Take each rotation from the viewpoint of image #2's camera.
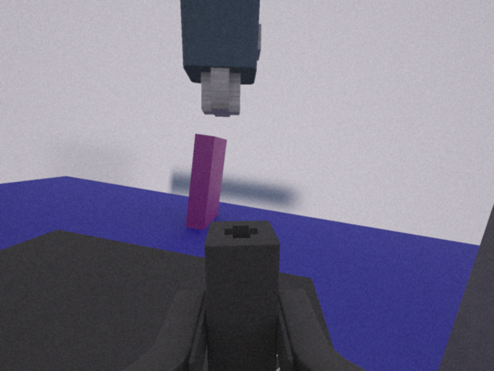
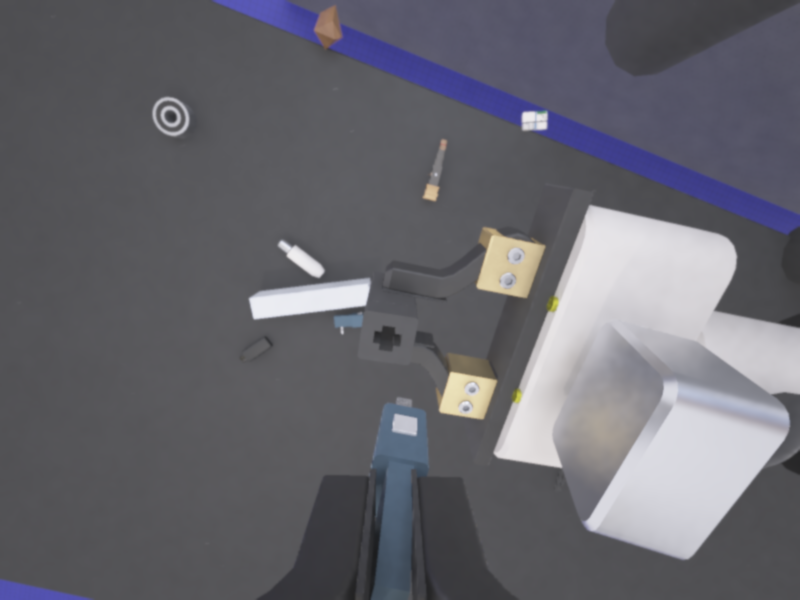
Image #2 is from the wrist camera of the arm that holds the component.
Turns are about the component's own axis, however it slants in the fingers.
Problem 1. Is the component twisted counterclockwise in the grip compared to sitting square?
No
